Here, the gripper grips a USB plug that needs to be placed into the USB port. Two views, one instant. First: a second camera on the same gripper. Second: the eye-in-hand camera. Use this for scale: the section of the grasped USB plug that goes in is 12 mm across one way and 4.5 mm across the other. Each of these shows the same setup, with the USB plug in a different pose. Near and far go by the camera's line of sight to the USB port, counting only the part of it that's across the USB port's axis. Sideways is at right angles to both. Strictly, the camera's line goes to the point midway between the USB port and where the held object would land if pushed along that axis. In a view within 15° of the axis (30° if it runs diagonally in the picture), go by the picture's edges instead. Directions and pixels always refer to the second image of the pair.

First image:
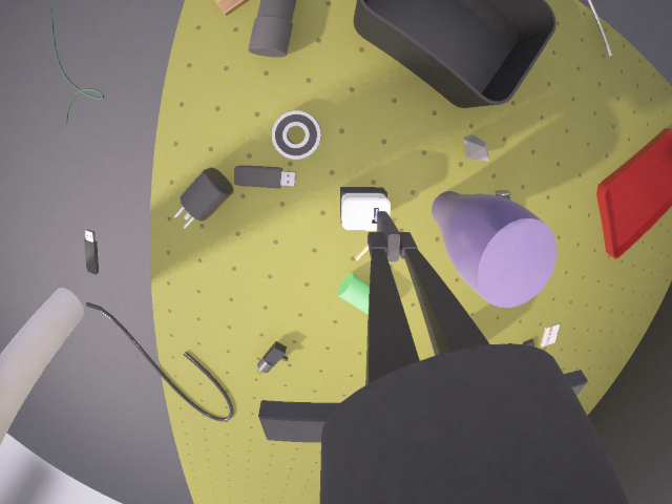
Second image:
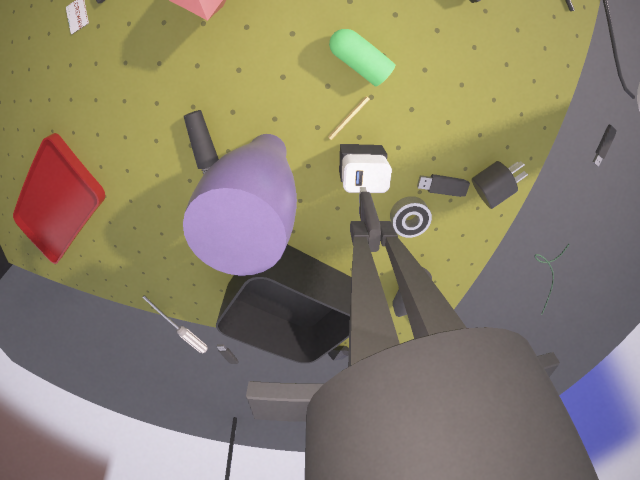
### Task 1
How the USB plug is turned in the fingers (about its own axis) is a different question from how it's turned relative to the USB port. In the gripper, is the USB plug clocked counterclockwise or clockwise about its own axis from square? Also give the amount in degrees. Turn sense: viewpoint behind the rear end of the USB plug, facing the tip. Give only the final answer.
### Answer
counterclockwise, 2 degrees
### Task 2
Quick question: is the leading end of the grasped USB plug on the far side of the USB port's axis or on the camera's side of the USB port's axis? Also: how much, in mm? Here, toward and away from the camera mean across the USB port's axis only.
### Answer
far side, 3.0 mm
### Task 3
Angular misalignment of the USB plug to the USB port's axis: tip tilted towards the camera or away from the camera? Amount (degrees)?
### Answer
0 degrees
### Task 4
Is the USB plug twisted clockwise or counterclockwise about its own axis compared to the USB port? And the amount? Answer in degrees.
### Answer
counterclockwise, 2 degrees
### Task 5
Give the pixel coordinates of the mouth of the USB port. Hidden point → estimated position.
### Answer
(359, 178)
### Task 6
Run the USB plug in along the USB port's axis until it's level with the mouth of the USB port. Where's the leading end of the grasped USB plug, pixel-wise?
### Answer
(358, 182)

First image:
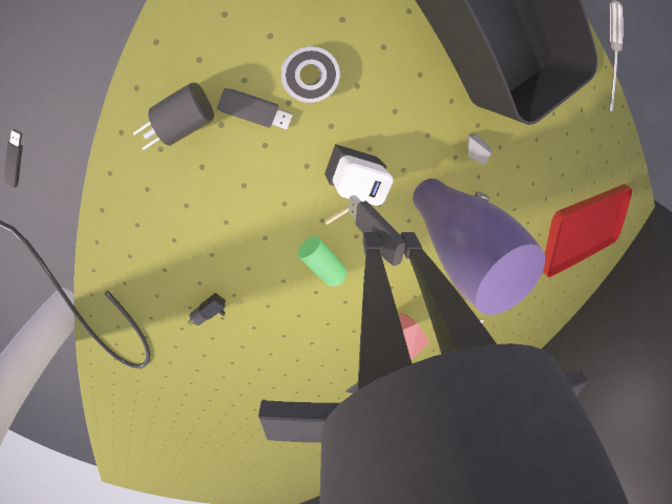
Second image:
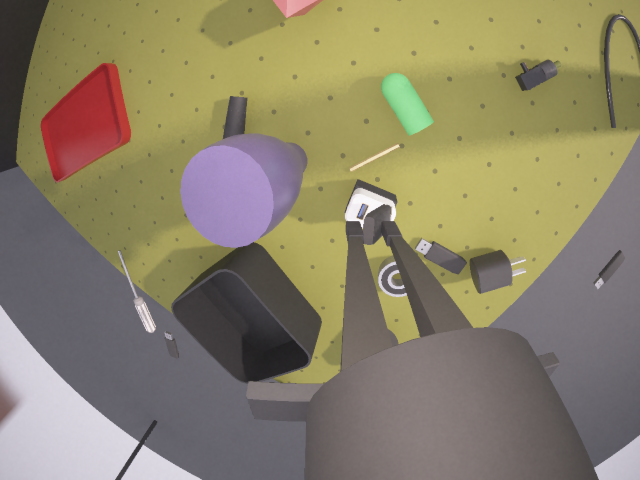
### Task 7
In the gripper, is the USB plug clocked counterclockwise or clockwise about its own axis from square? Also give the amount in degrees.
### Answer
clockwise, 3 degrees
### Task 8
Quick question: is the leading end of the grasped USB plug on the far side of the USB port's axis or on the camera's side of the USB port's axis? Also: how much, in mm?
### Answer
camera's side, 2.2 mm
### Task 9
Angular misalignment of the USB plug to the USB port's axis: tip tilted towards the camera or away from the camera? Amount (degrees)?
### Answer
away, 8 degrees
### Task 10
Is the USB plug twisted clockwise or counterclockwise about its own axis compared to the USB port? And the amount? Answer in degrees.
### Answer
counterclockwise, 19 degrees
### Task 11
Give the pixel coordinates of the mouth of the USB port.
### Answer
(362, 211)
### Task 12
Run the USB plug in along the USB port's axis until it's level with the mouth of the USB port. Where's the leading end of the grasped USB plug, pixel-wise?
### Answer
(388, 209)

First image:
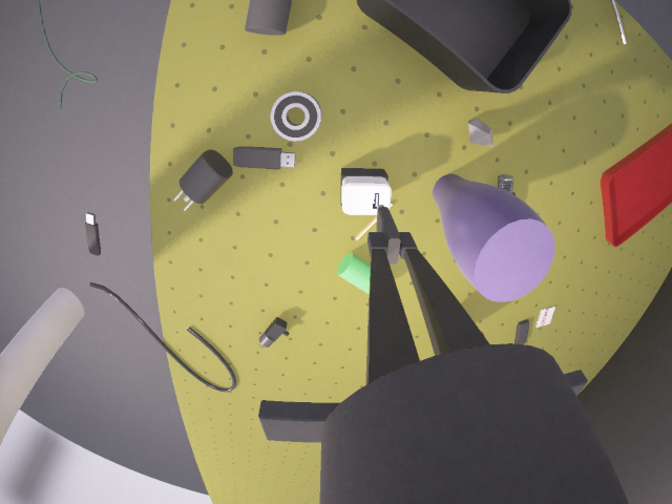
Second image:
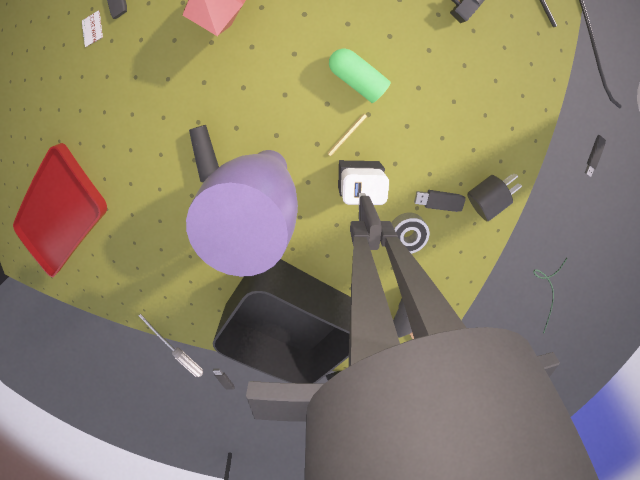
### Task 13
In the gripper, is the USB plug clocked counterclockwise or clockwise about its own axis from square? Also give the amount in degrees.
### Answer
0 degrees
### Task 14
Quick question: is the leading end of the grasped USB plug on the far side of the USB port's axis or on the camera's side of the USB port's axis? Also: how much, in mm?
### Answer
0.0 mm
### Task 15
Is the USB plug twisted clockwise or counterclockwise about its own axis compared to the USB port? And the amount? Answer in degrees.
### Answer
0 degrees
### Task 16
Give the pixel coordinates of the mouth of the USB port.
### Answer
(357, 189)
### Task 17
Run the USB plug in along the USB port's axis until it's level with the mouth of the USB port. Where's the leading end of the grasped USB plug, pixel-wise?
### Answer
(357, 190)
